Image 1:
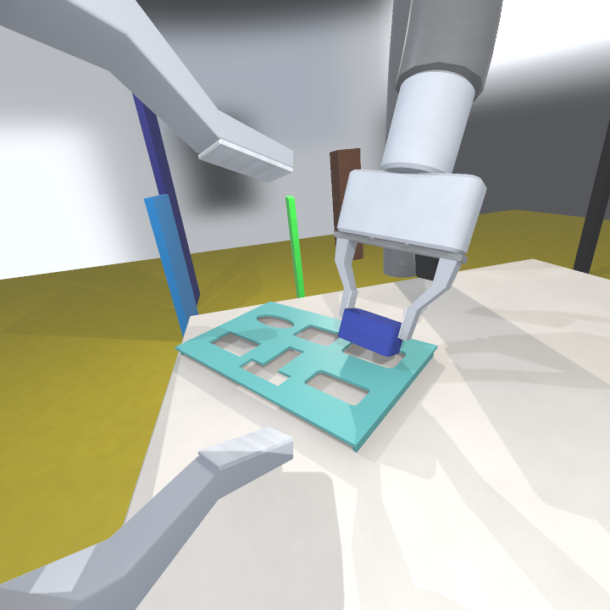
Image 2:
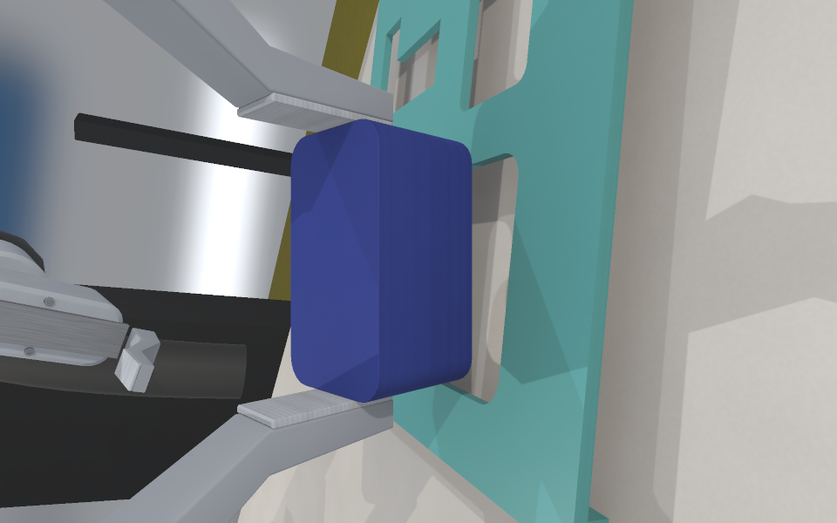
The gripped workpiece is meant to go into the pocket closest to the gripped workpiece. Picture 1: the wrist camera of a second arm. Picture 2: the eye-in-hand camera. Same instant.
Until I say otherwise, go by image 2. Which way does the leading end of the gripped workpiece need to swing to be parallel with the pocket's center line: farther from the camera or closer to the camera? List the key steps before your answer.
If it were straight, the gripped workpiece would be seen about 66° from end-on
It's seen about 45° from end-on
Its rear end leans 66 - 45 = 21° closer to the camera, so its leading end points farther from the camera
Answer: Closer

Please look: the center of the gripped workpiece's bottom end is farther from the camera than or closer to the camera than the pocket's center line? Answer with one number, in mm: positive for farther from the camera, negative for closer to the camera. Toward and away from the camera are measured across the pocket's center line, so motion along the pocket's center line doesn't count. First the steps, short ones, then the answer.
Image 2: leading end at [423, 260], pocket at [470, 276]
Image 1: leading end at [367, 344], pocket at [373, 352]
Let g be the gap along the axis, d the offset away from image 2's camera, and s the offset downward in image 2
s ≈ -2.4 mm
In image 2 it looks 12.4 mm out along the axis: 0.87 g + 0.49 d + 0.01 s = 12.4
In image 1 it looks 7.6 mm out along the axis: 0.85 g - 0.45 d - 0.28 s = 7.6
Solving: g = 11.1 mm, d = 5.6 mm
Answer: 5.6

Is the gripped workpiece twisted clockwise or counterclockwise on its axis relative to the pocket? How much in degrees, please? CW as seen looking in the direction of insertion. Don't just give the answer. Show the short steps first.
Across its leading end, its midline runs from [423, 373] to [423, 148]
Matched to the pocket, that would run from [420, 372] to [425, 147]
So it's rolled about 2° counterclockwise
Answer: Counterclockwise, 2°

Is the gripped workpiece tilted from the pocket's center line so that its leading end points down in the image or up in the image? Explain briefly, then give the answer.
Leading end at [423, 260]
20 mm back along its center line: [360, 260]
If it were straight, that would be at [346, 251]
The difference has a component of 7.5 px down in the image
At about 4.31 px/mm, that's 7.5 / 4.31 = 1.7 mm
Its rear end leans asin(1.7 / 20) = 5° that way, so its leading end points up in the image
Answer: Up

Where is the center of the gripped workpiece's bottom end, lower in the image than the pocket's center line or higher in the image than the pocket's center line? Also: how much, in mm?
Higher, 2.4 mm

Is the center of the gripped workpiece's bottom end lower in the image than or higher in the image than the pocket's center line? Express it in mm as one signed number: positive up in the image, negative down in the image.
2.4
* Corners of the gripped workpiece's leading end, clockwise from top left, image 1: [335, 335], [351, 333], [400, 352], [387, 357]
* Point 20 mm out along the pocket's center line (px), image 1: [372, 334]
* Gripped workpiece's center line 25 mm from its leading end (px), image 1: [374, 320]
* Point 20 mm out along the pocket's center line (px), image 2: [397, 267]
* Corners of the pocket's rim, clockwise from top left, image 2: [451, 170], [521, 147], [495, 411], [430, 378]
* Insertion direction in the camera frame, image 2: [0.91, 0.11, 0.40]
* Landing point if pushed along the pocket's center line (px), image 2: [461, 265]
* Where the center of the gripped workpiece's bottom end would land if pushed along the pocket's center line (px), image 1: [368, 353]
